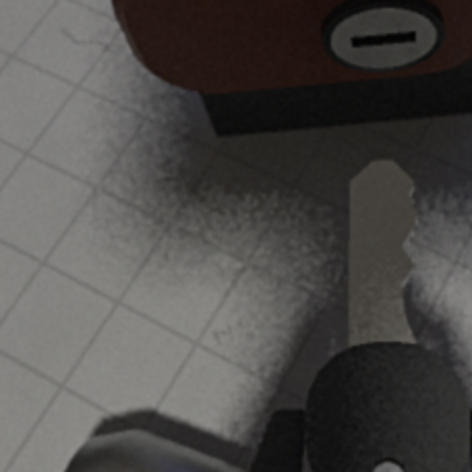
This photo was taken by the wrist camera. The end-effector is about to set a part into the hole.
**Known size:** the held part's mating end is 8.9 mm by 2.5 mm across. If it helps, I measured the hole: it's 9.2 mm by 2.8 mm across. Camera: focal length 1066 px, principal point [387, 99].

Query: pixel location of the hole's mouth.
[383, 39]
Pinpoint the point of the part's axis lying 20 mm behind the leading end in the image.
[385, 309]
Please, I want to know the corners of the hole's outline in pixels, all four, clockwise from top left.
[350, 36], [415, 30], [416, 41], [352, 47]
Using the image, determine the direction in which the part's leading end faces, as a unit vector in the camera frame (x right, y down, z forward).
[-0.02, -0.88, 0.48]
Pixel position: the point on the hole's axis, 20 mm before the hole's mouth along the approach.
[394, 165]
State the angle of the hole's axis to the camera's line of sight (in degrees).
56 deg
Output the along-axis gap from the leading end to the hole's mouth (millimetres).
19 mm
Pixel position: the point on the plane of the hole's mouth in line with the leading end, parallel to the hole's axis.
[374, 49]
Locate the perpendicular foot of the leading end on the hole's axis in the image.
[393, 155]
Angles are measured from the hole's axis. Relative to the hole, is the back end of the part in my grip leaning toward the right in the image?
No
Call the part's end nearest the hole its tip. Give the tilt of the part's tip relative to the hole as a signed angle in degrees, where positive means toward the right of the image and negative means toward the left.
+3°
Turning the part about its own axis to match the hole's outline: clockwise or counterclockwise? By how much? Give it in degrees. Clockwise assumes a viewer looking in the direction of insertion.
counterclockwise, 4 deg
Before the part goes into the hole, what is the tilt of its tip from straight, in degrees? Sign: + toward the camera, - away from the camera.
+2°
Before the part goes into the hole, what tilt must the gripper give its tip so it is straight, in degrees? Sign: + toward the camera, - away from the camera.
-2°
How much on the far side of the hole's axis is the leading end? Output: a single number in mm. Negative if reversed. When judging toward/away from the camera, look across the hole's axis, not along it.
+2
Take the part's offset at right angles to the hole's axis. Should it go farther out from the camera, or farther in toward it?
Farther in toward the camera, 2 mm.
